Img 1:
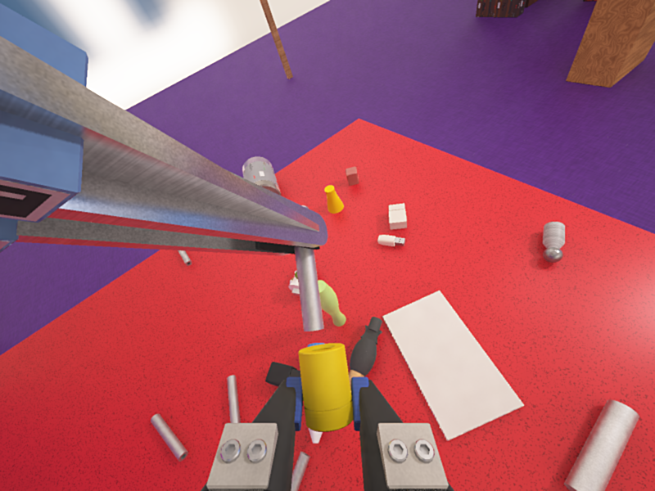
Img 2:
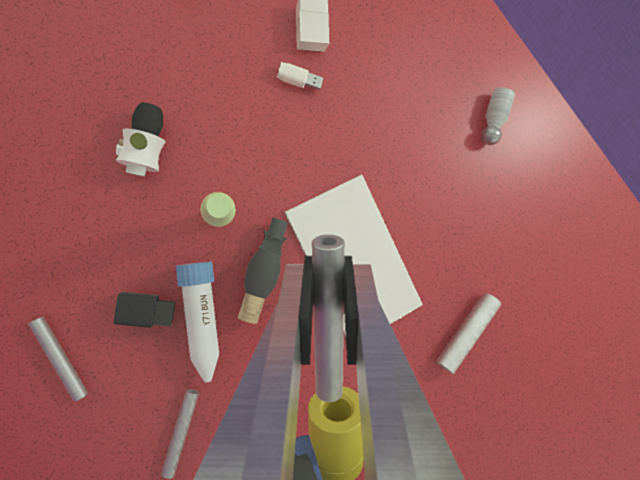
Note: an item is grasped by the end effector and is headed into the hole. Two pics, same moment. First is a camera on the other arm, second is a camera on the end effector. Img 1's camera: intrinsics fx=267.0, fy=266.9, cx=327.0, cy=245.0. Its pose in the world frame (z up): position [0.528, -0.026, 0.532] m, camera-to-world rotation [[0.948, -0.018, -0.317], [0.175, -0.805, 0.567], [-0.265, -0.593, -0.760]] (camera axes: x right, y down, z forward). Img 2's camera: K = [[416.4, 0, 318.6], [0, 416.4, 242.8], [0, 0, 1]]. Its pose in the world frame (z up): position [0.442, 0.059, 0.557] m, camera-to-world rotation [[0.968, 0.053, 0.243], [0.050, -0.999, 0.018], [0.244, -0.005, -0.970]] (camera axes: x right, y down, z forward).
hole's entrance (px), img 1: (321, 347)
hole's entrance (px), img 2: (337, 407)
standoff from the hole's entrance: 7.9 mm
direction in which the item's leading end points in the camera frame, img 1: [0.14, 0.97, -0.20]
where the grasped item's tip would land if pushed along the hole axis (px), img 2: (329, 407)
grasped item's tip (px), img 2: (329, 391)
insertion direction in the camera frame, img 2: [0.01, 0.88, 0.47]
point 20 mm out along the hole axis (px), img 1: (315, 301)
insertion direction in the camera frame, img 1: [0.13, 0.97, -0.20]
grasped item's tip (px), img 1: (313, 329)
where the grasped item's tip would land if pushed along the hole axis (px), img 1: (316, 348)

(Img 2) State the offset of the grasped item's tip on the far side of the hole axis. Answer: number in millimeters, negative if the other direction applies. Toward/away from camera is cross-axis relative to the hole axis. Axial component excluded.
-0.1
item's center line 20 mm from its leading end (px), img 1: (308, 285)

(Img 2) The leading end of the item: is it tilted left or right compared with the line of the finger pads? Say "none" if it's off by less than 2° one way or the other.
none
